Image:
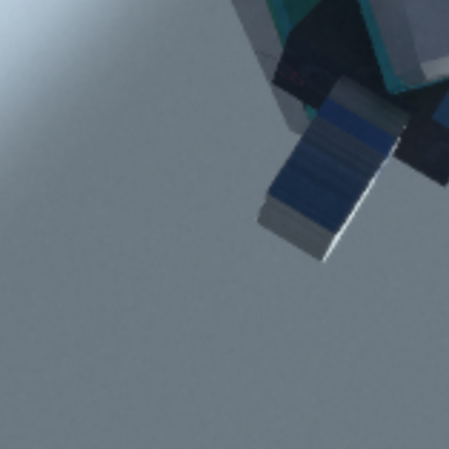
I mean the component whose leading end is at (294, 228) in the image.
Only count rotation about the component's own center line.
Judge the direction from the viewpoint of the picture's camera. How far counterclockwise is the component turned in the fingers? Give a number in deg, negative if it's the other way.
19
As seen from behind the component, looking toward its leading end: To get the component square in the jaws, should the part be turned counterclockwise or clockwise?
Counterclockwise
